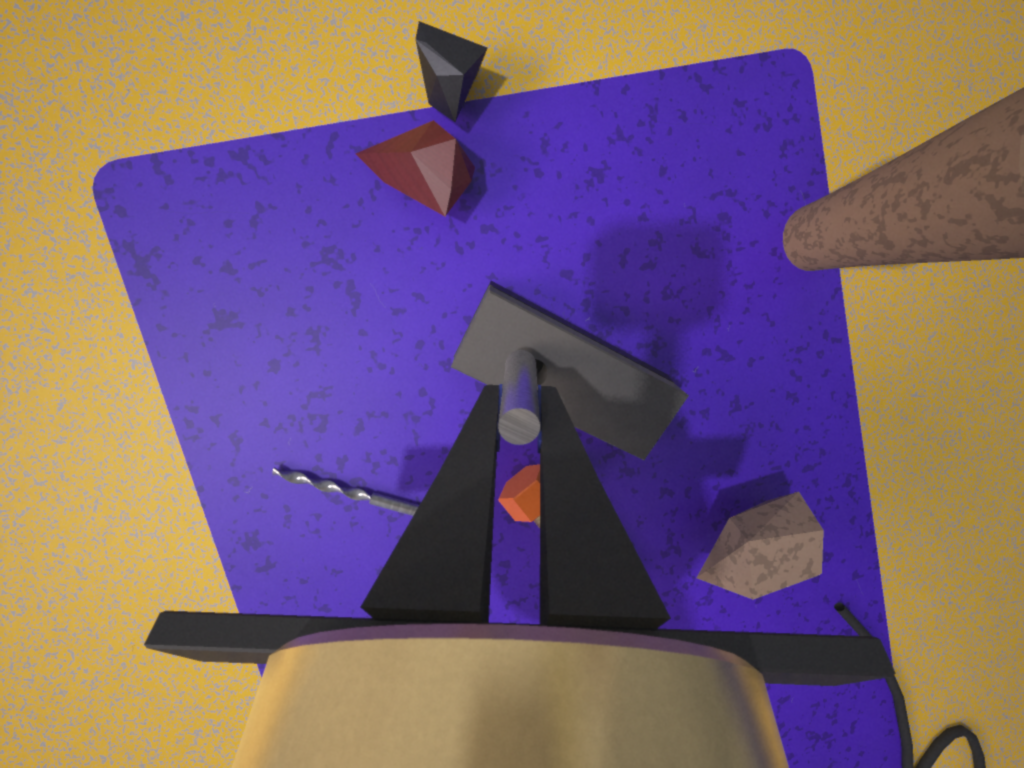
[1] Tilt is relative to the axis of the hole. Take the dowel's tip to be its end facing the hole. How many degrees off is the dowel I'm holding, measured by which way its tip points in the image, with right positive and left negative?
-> 5°

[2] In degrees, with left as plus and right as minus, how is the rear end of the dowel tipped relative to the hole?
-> +5°

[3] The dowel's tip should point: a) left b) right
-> a

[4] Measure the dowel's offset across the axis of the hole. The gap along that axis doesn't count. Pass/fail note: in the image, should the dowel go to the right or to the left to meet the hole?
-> To the right

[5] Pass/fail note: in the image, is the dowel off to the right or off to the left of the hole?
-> Off to the left

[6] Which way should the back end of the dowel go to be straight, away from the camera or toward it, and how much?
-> Toward the camera, 4 degrees.

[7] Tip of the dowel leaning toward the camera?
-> Yes

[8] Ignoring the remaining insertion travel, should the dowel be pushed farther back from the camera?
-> Yes.

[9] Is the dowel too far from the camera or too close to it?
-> Too close to the camera, by 6 mm.
